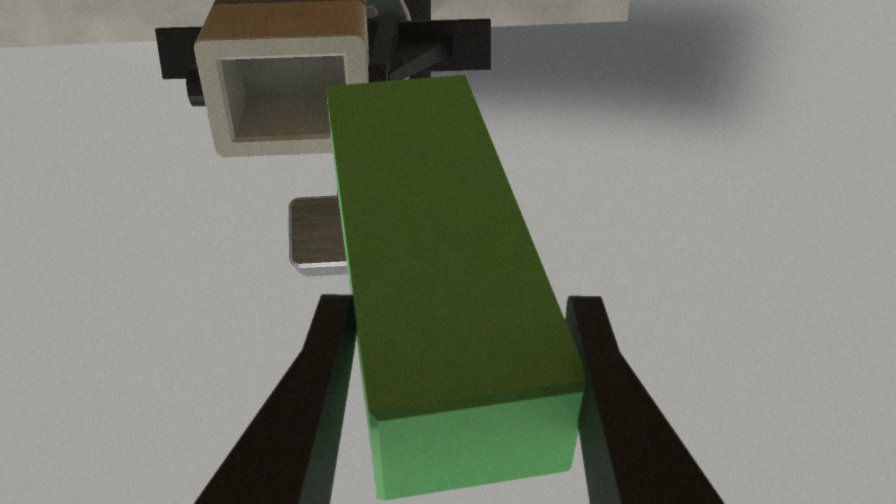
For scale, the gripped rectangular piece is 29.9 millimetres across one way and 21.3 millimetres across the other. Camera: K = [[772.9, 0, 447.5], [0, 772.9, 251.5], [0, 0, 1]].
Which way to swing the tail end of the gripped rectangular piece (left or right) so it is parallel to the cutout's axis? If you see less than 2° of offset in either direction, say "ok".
Left
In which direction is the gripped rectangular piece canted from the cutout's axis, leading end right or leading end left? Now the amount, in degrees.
6° left
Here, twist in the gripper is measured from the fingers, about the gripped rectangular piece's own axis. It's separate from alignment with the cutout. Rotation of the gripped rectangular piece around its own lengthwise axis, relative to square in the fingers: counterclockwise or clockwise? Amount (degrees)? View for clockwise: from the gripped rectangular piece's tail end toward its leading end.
1° clockwise
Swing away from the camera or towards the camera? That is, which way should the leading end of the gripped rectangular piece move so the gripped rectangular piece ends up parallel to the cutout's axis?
Away
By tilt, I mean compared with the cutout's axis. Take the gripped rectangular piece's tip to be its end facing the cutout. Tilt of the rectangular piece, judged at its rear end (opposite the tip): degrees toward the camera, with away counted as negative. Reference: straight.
-4°
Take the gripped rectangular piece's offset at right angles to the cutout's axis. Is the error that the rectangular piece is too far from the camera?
No
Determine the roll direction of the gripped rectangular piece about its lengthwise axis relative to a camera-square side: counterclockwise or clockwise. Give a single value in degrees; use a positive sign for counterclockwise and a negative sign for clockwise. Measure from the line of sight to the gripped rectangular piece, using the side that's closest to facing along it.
-10
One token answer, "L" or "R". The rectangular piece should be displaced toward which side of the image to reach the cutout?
L
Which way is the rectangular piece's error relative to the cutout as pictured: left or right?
Right
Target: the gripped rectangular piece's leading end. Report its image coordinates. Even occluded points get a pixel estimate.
(397,120)
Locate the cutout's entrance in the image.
(287,99)
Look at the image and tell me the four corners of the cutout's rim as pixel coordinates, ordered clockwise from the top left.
(219,61), (343,57), (350,134), (234,139)
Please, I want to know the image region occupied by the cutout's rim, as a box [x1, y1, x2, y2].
[219, 57, 350, 139]
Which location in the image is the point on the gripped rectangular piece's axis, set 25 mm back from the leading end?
(414,186)
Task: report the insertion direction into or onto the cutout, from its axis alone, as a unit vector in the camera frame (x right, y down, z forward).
[-0.08, -0.60, 0.80]
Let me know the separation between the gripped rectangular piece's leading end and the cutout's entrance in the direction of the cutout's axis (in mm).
28.2
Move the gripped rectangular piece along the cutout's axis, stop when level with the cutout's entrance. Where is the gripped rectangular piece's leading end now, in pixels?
(393,69)
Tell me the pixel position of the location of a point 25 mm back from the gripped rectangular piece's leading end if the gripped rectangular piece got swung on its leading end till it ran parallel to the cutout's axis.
(401,179)
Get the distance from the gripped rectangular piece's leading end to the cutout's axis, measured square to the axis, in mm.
28.4
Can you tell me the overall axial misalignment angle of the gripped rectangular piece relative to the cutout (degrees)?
7
